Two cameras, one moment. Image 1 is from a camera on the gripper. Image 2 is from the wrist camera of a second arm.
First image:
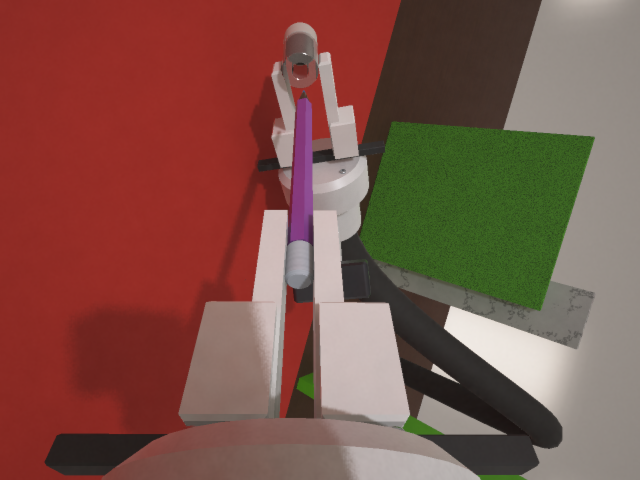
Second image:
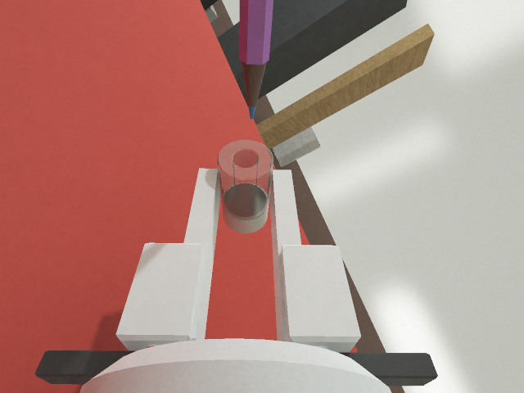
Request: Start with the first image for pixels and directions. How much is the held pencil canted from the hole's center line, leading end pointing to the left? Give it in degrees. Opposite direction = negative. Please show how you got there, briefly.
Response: Leading end at (303, 90)
50 mm back along its center line: (302, 132)
If it were straight, that would be at (303, 145)
The difference has a component of 1.2 px to the left
At about 2.0 px/mm, that's 1.2 / 2.0 = 0.6 mm
Its tail end leans asin(0.6 / 50) = 1° that way, so its leading end points to the right
So: -1
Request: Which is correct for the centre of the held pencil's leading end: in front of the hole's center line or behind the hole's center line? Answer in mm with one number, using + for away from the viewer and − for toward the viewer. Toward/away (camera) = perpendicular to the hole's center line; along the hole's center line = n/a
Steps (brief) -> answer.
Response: The first image: leading end at (303, 90), hole at (300, 71)
The second image: leading end at (251, 118), hole at (245, 157)
Let g be the gap along the axis, d the offset away from the first image's camera, and s the offset to the right in the first image
s ≈ 2.4 mm
In the first image it looks 10.4 mm out along the axis: 0.47 g + 0.88 d - 0.01 s = 10.4
In the second image it looks 13.7 mm out along the axis: 0.71 g - 0.68 d - 0.17 s = 13.7
Solving: g = 20.7 mm, d = 0.8 mm
So: 0.8
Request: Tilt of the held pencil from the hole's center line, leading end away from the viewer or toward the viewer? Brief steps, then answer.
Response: If it were straight, the held pencil would be seen about 31° from end-on
It's seen about 22° from end-on
Its tail end leans 31 - 22 = 9° toward the viewer, so its leading end points away from the viewer
So: Away
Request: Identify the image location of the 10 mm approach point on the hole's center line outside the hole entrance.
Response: (300, 80)
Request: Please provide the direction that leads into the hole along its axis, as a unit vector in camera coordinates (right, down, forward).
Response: [-0.01, -0.80, 0.60]
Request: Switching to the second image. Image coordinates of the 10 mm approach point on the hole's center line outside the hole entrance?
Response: (245, 139)
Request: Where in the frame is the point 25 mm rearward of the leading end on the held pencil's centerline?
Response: (254, 41)
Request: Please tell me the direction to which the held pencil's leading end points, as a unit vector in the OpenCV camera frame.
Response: [-0.05, 0.73, 0.69]
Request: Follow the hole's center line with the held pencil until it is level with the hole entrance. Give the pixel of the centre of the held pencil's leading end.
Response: (250, 160)
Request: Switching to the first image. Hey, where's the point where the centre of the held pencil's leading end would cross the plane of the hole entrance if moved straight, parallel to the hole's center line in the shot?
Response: (303, 72)
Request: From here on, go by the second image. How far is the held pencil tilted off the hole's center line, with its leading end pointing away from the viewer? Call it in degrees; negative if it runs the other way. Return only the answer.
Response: -9
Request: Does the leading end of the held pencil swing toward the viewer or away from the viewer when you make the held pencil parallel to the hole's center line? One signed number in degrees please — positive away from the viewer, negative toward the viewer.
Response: 9
